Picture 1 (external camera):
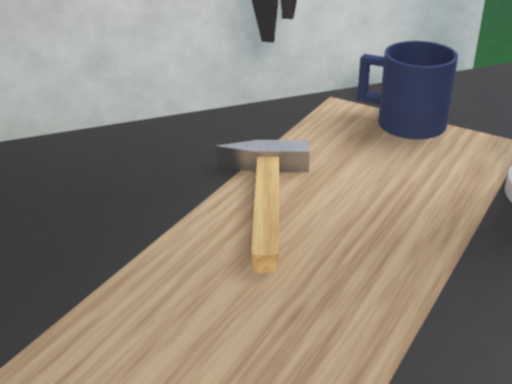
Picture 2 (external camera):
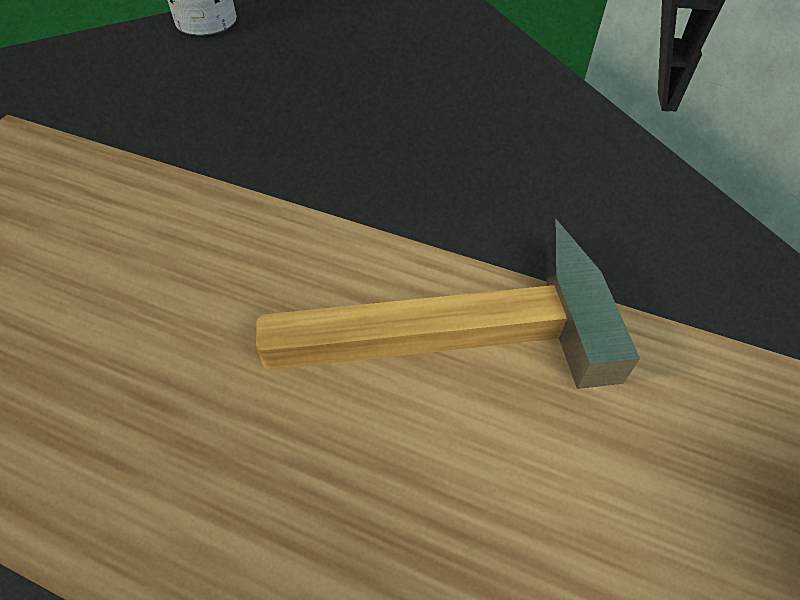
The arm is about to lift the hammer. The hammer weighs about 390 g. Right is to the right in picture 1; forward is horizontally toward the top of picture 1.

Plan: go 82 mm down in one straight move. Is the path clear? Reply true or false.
true
